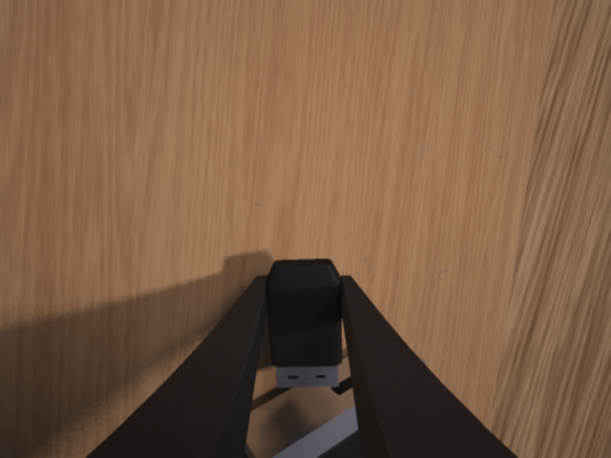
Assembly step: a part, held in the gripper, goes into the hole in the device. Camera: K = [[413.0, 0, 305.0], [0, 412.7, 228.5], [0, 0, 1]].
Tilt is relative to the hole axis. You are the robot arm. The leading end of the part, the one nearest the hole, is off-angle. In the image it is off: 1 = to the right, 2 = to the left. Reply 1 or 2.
2

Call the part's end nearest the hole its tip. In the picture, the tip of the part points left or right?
left

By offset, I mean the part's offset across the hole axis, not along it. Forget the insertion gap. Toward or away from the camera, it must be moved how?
Away from the camera

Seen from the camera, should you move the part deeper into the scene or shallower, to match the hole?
Deeper

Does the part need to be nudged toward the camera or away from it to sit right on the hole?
Away from it

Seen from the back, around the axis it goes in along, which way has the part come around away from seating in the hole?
Clockwise

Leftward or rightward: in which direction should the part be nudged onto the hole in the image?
Rightward

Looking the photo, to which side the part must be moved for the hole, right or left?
Right

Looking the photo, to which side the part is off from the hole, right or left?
Left
